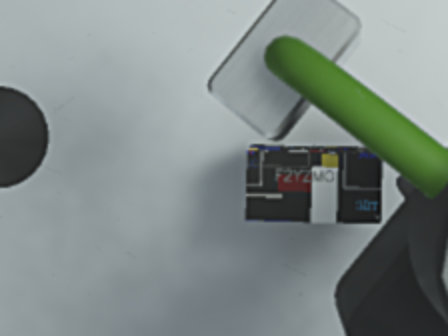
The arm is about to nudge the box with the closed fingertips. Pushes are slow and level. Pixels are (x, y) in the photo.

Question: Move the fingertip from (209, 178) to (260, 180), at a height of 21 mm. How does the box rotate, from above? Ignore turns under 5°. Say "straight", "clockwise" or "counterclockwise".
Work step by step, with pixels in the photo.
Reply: In the photo, it goes mostly right.
The center of mass is at (310, 180).
The push's line passes through the center of mass.
Pushing right, through the center of mass, slides it with almost no turn.
Answer: straight
